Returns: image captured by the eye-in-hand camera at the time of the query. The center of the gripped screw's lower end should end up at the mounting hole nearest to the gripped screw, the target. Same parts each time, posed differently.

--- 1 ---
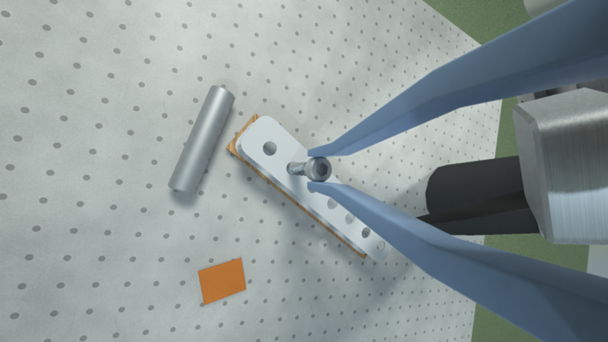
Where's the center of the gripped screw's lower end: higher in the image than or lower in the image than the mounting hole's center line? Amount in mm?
0 mm
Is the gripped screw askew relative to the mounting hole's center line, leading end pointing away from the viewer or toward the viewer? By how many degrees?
0 deg
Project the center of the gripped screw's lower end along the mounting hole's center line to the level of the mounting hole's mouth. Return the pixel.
(292, 168)
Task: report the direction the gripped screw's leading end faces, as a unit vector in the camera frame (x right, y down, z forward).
[-0.43, -0.02, 0.90]

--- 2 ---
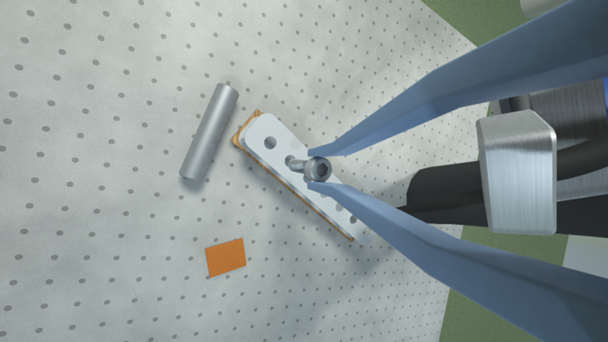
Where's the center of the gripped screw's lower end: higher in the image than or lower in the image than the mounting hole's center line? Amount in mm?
lower, 3 mm
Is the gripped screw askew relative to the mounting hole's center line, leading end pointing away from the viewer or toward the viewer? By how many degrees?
0 deg
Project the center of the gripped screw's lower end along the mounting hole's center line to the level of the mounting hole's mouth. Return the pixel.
(282, 163)
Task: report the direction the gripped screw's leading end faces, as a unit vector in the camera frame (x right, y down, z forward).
[-0.45, -0.09, 0.89]
